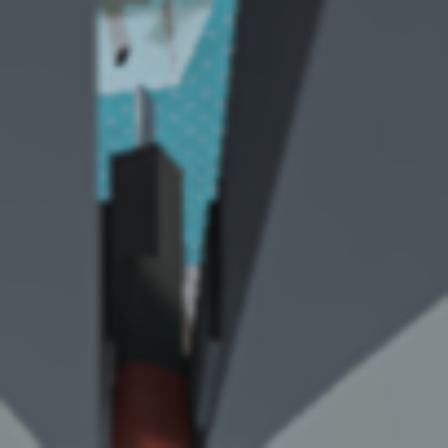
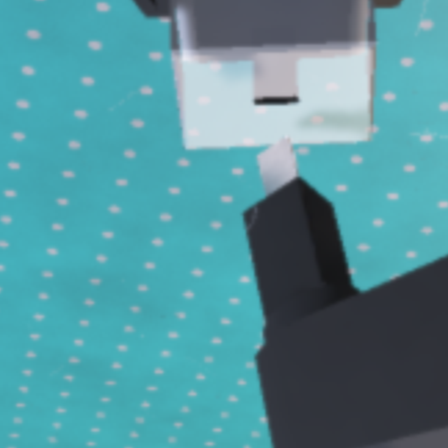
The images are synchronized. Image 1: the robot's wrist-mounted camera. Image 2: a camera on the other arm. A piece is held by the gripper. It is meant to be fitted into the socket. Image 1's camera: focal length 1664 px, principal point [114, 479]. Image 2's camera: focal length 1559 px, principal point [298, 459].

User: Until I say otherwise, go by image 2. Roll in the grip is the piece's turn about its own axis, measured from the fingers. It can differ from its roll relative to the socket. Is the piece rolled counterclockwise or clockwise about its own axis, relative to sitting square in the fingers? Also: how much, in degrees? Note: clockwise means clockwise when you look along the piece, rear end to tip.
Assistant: Hard to tell from this view: somewhere between 22° counterclockwise and 50° counterclockwise. A closer look or another angle would help.

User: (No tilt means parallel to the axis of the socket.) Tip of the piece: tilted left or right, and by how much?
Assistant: Left by 7°

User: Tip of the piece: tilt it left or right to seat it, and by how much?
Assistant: Right by 7°
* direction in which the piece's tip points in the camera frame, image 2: [-0.17, -0.82, 0.55]
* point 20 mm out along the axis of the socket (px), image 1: [159, 248]
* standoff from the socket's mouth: 3.8 mm
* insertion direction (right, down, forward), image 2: [-0.04, -0.92, 0.38]

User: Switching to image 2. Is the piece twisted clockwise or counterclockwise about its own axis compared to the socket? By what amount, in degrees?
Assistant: Unclear from this view: somewhere between 18° counterclockwise and 46° counterclockwise. I'd look again from closer, or from another side.
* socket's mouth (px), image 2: [276, 100]
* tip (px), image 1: [145, 92]

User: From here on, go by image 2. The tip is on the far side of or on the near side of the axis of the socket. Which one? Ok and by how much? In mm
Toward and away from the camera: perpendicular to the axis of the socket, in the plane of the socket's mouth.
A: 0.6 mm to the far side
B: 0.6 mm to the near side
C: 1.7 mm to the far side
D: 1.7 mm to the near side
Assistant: C

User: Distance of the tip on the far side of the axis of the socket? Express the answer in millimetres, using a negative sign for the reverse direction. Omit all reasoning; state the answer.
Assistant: 1.7
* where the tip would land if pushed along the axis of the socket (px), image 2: [272, 112]

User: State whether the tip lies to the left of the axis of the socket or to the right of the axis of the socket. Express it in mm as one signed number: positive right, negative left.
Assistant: -0.4
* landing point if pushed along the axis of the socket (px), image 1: [138, 57]
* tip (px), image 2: [273, 147]
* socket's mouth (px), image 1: [122, 56]
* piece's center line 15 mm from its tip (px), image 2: [301, 270]
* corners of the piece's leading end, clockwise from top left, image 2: [256, 156], [287, 135], [291, 138], [260, 159]

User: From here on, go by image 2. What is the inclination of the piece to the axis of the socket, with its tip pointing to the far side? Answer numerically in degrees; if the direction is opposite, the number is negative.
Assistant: 11

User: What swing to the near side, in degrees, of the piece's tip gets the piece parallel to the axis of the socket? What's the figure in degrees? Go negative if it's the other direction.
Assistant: 11
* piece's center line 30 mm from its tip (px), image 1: [148, 373]

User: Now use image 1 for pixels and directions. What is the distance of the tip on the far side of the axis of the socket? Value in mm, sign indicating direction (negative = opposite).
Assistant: 0.8

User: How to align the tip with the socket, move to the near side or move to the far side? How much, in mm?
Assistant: near side, 0.8 mm
